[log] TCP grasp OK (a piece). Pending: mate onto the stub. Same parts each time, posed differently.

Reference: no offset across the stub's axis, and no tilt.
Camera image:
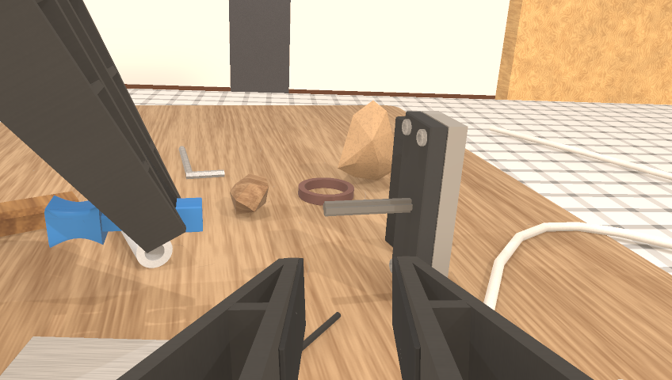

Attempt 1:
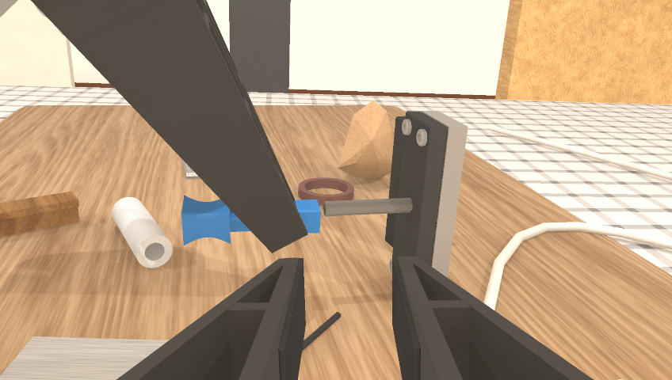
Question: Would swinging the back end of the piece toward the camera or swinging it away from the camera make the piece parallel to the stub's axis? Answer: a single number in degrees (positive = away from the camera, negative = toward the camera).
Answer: -3

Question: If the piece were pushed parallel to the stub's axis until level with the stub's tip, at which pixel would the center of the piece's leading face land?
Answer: (324, 215)

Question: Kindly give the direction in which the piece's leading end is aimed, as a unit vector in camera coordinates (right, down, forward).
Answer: [0.98, -0.02, 0.18]

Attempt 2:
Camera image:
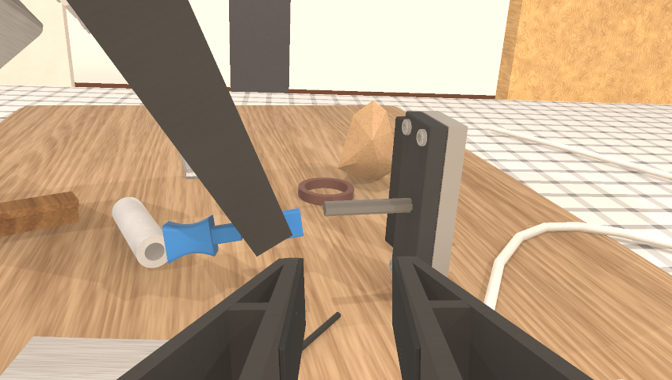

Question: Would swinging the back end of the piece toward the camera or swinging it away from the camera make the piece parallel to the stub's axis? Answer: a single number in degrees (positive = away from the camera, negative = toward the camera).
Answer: -8

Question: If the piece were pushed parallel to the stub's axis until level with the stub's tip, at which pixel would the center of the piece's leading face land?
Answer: (323, 220)

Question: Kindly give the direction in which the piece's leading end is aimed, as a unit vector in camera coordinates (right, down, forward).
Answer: [0.99, -0.14, 0.09]

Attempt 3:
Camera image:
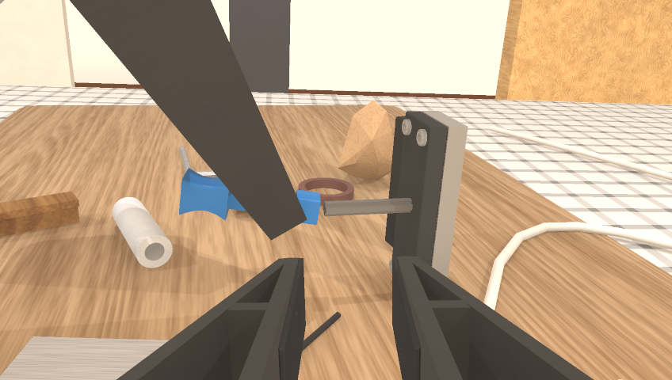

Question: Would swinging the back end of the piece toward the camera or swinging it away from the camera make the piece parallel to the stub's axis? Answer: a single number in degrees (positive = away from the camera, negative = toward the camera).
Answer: -6

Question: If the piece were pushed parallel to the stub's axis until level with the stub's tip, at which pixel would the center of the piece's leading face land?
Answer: (325, 208)

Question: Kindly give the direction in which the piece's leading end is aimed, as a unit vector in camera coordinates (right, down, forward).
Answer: [0.98, 0.14, 0.13]

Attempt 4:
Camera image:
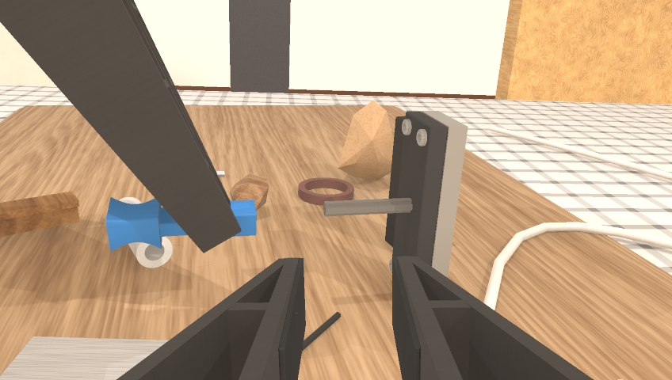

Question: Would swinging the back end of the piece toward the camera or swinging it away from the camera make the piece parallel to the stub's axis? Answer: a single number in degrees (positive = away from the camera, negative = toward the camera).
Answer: 0

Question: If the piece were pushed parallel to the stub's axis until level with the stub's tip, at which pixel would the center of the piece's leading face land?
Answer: (325, 214)

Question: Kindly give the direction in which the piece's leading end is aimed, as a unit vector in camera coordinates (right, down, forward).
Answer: [0.97, -0.04, 0.23]

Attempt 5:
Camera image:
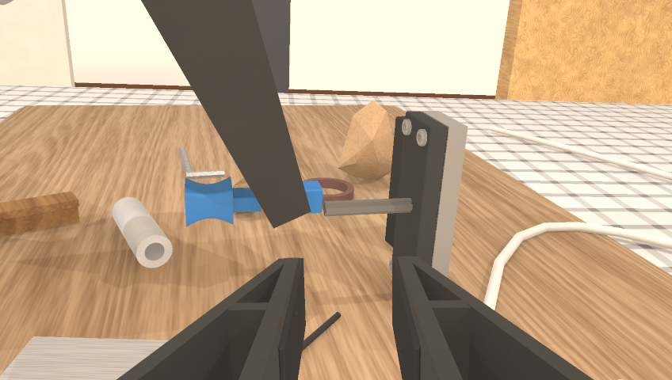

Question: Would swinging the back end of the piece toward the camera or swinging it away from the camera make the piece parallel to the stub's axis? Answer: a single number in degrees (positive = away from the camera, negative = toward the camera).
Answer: 0

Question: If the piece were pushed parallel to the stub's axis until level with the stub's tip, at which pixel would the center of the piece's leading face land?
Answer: (323, 196)

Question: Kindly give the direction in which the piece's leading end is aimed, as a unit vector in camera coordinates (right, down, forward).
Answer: [0.97, -0.04, 0.23]
